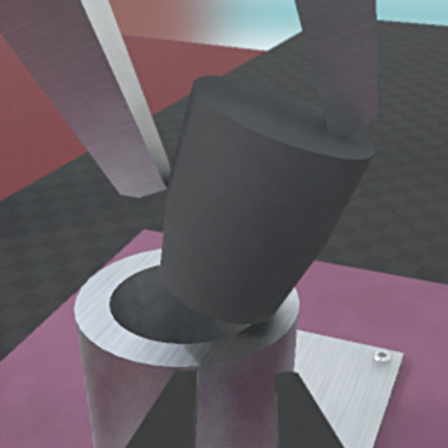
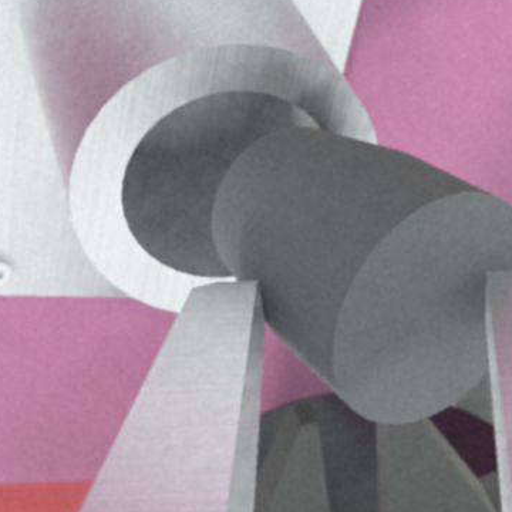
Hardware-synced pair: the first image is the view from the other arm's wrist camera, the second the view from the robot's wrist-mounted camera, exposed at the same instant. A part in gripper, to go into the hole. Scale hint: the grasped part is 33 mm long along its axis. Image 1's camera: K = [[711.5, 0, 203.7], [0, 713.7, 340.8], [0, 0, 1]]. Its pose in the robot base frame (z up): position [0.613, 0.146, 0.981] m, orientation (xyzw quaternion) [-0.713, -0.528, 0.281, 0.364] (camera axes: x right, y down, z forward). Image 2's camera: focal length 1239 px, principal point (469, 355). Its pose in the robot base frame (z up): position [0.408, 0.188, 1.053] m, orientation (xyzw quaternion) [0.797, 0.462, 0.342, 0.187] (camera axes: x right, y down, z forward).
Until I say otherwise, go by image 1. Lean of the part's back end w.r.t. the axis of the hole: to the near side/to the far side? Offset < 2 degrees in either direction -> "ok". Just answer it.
ok

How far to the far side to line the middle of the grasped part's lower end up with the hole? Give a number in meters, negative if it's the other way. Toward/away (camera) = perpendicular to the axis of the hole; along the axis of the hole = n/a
0.002

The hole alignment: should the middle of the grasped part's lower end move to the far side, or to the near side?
far side
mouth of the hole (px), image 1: (186, 299)
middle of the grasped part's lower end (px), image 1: (218, 287)
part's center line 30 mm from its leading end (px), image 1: (278, 131)
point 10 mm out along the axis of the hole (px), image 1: (185, 251)
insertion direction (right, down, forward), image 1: [0.02, 0.82, 0.58]
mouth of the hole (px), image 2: (231, 189)
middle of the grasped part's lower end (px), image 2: (284, 205)
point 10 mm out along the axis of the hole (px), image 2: (249, 229)
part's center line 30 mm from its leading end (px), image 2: (424, 302)
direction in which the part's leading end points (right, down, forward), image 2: [-0.65, -0.46, 0.60]
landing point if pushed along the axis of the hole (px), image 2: (277, 190)
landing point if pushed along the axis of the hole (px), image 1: (218, 305)

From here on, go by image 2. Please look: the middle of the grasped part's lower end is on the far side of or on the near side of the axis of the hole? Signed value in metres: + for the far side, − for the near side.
0.003

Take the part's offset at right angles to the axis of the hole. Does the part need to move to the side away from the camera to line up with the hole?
No

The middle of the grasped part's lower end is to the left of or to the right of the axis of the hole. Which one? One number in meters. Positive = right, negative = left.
0.005

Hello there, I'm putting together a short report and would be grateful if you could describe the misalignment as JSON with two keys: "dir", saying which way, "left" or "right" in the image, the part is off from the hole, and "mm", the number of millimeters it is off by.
{"dir": "right", "mm": 5}
